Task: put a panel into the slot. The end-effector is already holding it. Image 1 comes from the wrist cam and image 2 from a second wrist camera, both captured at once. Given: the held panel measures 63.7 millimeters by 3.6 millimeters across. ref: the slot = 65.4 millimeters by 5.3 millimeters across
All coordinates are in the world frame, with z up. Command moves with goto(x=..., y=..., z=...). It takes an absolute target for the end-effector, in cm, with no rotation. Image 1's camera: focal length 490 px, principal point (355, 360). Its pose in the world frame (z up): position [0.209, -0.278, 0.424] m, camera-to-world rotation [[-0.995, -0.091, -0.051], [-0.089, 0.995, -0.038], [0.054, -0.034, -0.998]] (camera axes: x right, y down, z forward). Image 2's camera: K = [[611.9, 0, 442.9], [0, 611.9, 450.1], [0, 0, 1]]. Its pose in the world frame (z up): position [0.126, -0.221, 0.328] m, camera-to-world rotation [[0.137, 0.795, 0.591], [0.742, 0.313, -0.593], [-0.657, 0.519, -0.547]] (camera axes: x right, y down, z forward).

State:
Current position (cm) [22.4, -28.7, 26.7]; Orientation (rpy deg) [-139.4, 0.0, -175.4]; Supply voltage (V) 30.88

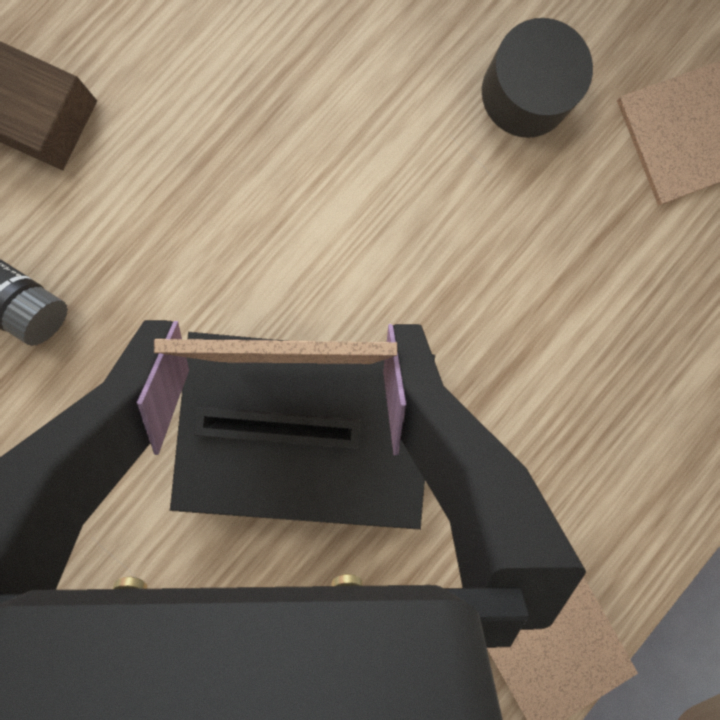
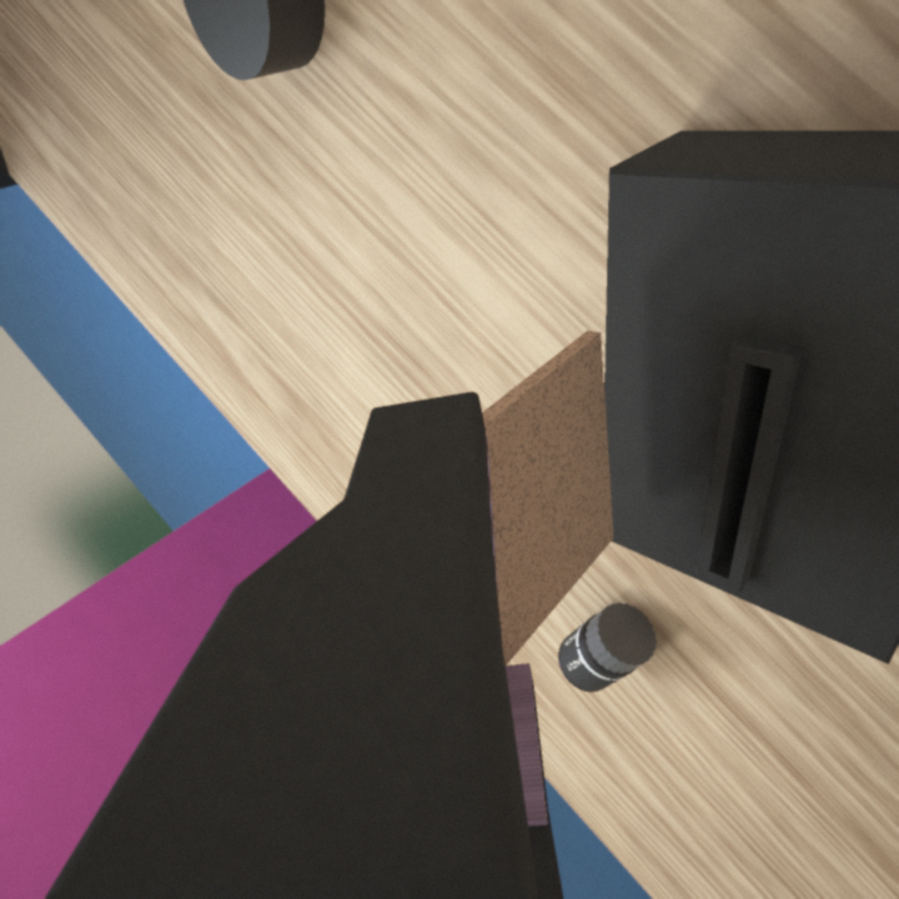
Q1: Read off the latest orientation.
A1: [-139.4, 0.0, -175.4]
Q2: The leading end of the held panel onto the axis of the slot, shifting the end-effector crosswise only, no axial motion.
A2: goto(x=23.0, y=-25.6, z=26.7)
